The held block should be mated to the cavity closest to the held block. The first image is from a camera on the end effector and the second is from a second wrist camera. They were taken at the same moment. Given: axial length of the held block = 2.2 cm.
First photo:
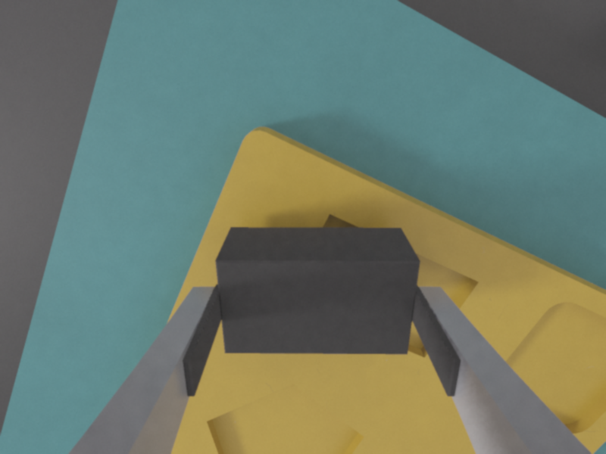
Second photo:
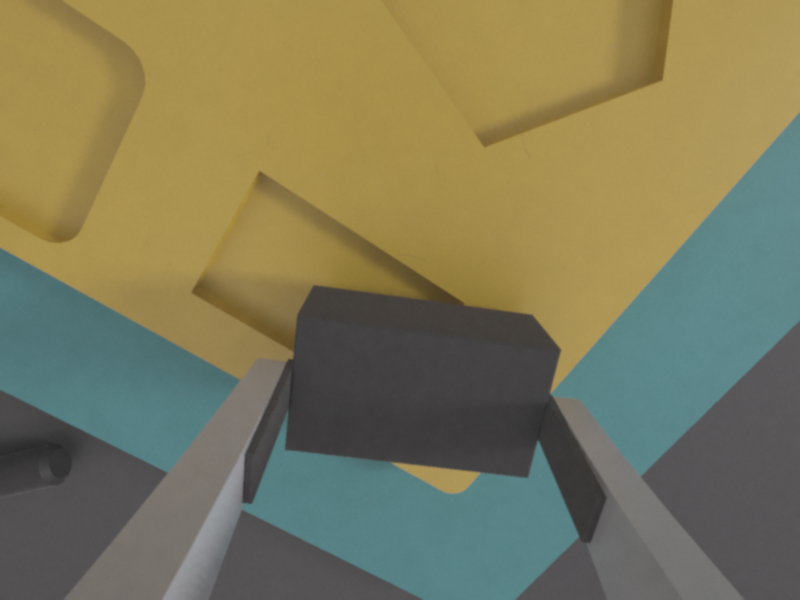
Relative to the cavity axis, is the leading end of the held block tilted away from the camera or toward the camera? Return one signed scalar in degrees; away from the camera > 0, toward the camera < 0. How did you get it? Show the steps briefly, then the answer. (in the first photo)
If it were straight, the held block would be seen about 27° from end-on
It's seen about 30° from end-on
Its tail end leans 30 - 27 = 3° away from the camera, so its leading end points toward the camera
Final answer: -3
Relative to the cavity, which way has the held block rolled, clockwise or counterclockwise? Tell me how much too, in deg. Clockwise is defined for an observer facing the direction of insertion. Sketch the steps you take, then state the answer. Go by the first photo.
Across its leading end, its midline runs from [235, 269] to [394, 269]
Matched to the cavity, that would run from [241, 238] to [383, 298]
So it's rolled about 25° counterclockwise
Final answer: counterclockwise, 25°
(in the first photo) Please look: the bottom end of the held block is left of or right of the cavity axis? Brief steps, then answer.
Leading end at [315, 269], cavity at [380, 291]
Gap along the axis ≈ 4.6 mm
Pushed straight in, it lands at [314, 263]
Its miss has a component of 57.8 px left
Scale that way ≈ 2.97 px/mm
Offset = 57.8 / 2.97 = 19.5 mm
Final answer: left
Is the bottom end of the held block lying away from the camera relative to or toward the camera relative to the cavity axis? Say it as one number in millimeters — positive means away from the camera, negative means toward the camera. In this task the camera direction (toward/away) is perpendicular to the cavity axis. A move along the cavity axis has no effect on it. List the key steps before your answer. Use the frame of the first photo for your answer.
The first photo: leading end at [315, 269], cavity at [380, 291]
The second photo: leading end at [414, 357], cavity at [328, 298]
Let g be the gap along the axis, d the offset away from the first photo's camera, and s the offset to the right in the first photo
s ≈ -19.5 mm
In the first photo it looks -13.1 mm out along the axis: 0.53 g + 0.84 d + 0.12 s = -13.1
In the second photo it looks 6.0 mm out along the axis: 0.37 g - 0.82 d + 0.44 s = 6.0
Solving: g = 4.6 mm, d = -15.7 mm
Final answer: -15.7
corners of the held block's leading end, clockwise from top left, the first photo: [232, 227], [398, 228], [390, 307], [238, 306]
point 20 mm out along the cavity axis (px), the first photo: [393, 325]
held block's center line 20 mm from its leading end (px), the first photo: [316, 306]
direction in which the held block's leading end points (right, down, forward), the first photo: [0.01, -0.39, 0.92]
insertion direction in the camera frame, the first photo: [0.00, -0.34, 0.94]
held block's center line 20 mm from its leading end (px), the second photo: [418, 397]
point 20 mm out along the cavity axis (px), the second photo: [315, 331]
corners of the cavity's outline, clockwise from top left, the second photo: [259, 170], [464, 303], [386, 405], [190, 292]
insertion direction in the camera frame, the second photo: [0.00, -0.34, 0.94]
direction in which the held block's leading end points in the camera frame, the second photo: [-0.02, -0.29, 0.96]
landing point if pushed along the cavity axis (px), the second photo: [413, 349]
